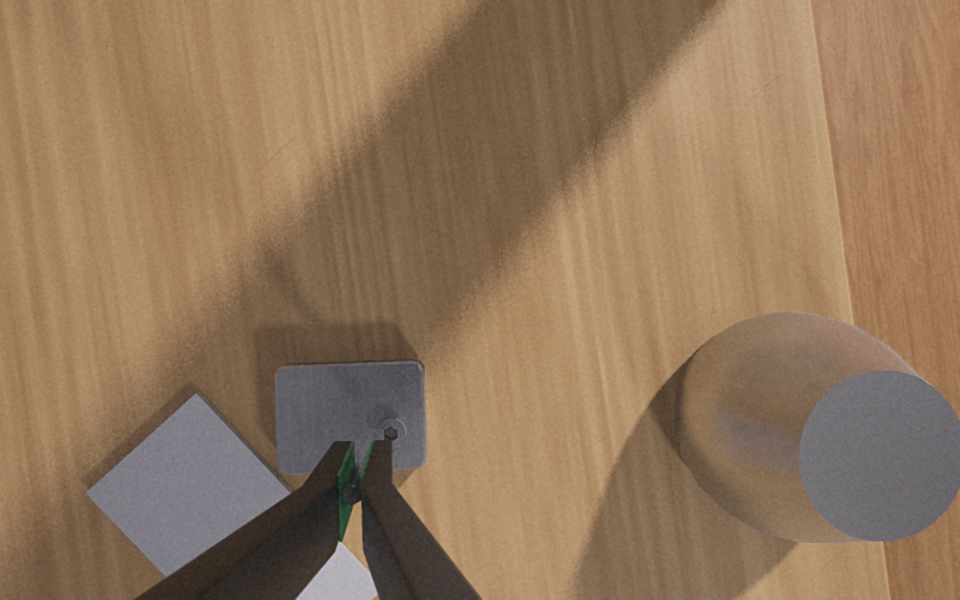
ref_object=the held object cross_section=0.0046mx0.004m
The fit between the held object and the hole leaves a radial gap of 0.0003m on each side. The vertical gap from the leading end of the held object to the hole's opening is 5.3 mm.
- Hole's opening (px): [389, 434]
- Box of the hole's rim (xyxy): [382, 426, 397, 442]
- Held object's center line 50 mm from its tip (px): [356, 483]
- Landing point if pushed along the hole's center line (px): [380, 430]
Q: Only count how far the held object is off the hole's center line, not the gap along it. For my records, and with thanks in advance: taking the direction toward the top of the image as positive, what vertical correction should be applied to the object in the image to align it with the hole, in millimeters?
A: -1 mm
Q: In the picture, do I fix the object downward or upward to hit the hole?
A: Fix it downward in the picture.
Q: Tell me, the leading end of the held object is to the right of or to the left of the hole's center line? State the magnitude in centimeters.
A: Left, 0.3 cm
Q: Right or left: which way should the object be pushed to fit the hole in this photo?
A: It should be pushed to the right.
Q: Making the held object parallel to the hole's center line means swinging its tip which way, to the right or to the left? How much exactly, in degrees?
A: Right, 2.6°
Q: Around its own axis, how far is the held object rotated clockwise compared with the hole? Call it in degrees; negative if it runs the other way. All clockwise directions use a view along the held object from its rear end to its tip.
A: 1.3
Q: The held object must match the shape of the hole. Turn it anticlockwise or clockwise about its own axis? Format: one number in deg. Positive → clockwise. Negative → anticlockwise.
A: -1.3
